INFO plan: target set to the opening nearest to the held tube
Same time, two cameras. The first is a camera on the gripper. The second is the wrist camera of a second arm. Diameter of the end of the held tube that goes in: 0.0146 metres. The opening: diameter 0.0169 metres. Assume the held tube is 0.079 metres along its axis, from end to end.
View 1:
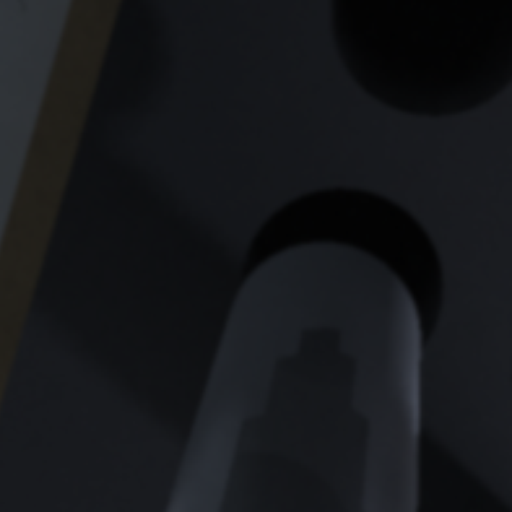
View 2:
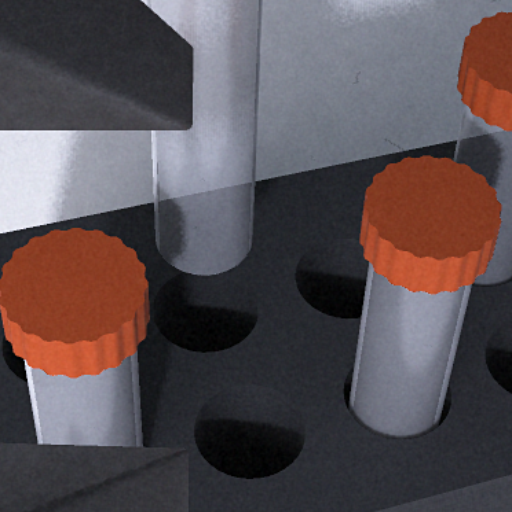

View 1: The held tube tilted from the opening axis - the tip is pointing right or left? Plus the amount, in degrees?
0.1 degrees right

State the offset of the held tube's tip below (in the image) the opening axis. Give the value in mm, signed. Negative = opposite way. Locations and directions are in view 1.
-0.2

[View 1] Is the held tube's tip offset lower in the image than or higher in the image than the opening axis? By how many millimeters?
0.2 mm higher

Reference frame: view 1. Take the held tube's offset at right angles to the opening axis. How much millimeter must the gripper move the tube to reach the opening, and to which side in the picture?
0.8 mm to the right

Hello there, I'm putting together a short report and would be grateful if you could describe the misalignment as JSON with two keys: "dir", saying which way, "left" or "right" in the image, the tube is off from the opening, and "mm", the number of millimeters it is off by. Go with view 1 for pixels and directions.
{"dir": "left", "mm": 0.8}
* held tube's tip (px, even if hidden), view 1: [324, 333]
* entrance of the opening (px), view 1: [341, 287]
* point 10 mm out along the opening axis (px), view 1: [337, 317]
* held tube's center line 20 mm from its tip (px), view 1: [311, 405]
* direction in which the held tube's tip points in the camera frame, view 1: [0.06, -0.26, 0.96]
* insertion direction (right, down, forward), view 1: [0.05, -0.26, 0.96]
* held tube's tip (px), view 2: [204, 241]
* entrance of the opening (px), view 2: [205, 309]
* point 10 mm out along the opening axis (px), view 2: [206, 270]
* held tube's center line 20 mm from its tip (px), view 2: [204, 150]
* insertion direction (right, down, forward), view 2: [-0.08, 0.60, 0.80]
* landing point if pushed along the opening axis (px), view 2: [204, 305]
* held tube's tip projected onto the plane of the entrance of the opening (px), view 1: [331, 284]
